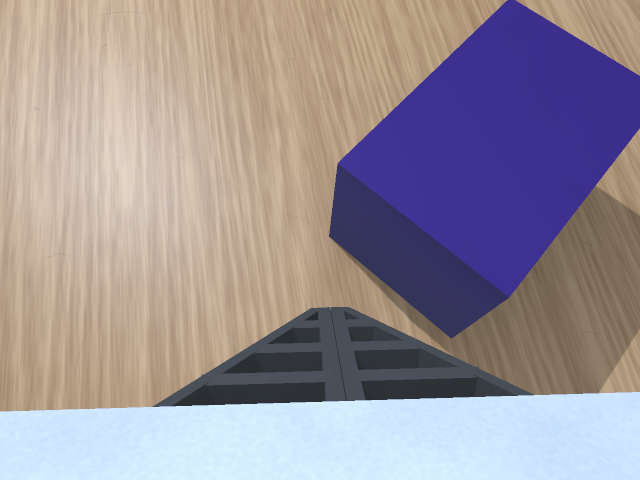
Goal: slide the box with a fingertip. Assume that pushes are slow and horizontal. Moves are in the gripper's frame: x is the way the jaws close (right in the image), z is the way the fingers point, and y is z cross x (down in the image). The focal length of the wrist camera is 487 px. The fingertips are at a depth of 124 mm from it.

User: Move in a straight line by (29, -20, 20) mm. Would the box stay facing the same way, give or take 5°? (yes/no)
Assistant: yes

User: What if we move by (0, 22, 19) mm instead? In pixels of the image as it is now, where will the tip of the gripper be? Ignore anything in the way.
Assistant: (325, 349)

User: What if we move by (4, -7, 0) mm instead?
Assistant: (347, 300)

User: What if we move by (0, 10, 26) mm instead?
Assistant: (324, 306)

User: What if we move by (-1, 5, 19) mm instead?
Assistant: (324, 302)

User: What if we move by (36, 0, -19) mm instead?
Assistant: (495, 368)

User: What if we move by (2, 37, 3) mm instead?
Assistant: (333, 425)
